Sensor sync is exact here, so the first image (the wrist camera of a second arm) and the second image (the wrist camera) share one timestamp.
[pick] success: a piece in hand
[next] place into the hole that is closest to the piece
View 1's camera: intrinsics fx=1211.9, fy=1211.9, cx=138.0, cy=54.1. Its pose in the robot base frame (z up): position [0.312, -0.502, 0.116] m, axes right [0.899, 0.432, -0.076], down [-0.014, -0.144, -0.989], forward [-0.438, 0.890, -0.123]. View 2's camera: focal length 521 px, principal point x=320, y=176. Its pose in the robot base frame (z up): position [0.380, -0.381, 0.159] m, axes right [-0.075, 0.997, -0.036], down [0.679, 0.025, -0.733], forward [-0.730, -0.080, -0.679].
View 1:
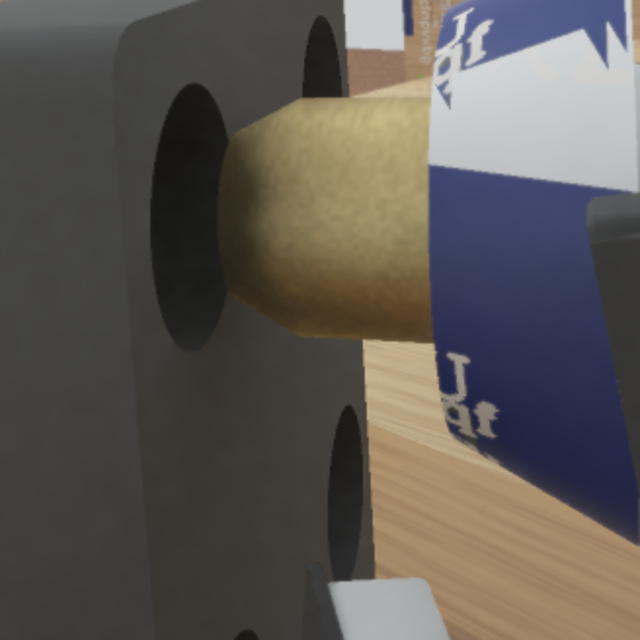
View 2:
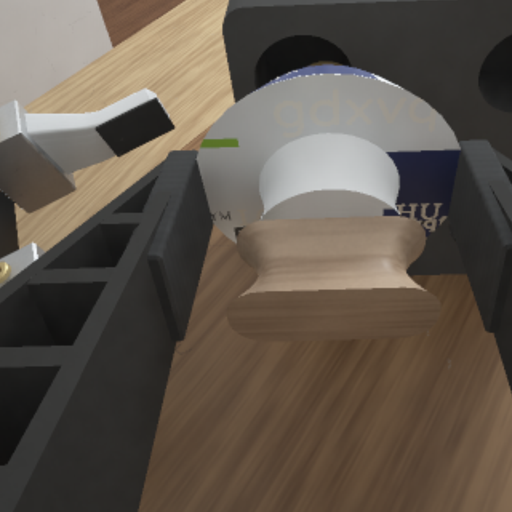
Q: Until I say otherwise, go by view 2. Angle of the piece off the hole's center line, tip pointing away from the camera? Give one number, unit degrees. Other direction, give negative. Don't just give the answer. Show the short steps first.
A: If it were straight, the piece would be seen about 33° from end-on
It's seen about 33° from end-on
Its rear end leans 33 - 33 = 0°
Answer: 0
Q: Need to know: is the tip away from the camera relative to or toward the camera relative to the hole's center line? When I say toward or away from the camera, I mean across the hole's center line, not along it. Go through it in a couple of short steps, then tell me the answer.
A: View 2: tip at x=325, y=90, hole at x=304, y=80
View 1: tip at x=242, y=214, hole at x=196, y=216
Let g be the gap along the axis, d the offset away from view 2's camera, and s the offset to the right in view 2
s ≈ 5.6 mm
In view 2 it looks 2.3 mm out along the axis: 0.54 g + 0.84 d - 0.03 s = 2.3
In view 1 it looks 4.6 mm out along the axis: 0.95 g + 0.07 d + 0.31 s = 4.6
Solving: g = 2.9 mm, d = 1.0 mm
Answer: Away
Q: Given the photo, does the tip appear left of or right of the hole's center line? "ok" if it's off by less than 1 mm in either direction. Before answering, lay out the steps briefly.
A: Tip at x=325, y=90, hole at x=304, y=80
Gap along the axis ≈ 2.9 mm
Pushed straight in, it lands at x=325, y=83
Its miss has a component of 21.7 px right
Scale that way ≈ 3.84 px/mm
Offset = 21.7 / 3.84 = 5.7 mm
Answer: Right
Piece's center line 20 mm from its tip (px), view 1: x=446, y=218
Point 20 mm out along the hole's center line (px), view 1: x=405, y=220
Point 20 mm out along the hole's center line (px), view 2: x=302, y=127
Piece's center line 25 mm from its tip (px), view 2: x=328, y=152
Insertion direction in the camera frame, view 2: [-0.01, -0.68, 0.73]
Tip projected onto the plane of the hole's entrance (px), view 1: x=214, y=213
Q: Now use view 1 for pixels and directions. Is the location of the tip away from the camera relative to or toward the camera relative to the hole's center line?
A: Away
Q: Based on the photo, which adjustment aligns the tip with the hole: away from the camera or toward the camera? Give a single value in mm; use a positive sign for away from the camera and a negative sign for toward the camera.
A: -5.7
